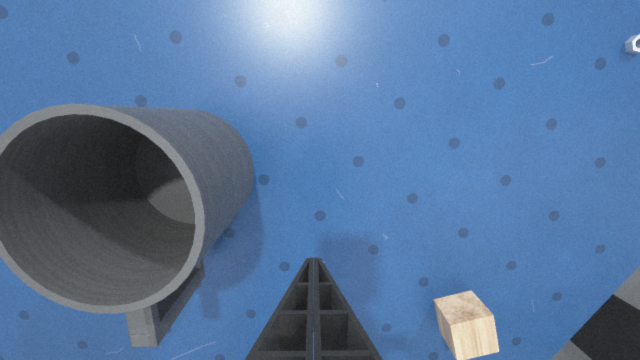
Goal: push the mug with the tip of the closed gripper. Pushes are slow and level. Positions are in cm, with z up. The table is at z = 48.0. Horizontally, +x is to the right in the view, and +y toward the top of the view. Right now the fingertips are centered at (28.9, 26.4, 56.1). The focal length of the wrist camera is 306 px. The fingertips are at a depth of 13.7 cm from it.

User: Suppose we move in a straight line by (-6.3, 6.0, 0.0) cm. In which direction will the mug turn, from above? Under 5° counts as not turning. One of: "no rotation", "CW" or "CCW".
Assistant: CCW

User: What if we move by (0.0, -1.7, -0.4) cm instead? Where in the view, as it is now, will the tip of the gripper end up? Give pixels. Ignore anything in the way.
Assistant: (313, 300)

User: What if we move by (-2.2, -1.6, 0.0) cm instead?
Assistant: (266, 305)

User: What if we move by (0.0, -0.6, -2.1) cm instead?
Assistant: (313, 262)

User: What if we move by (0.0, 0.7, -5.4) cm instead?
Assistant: (312, 218)
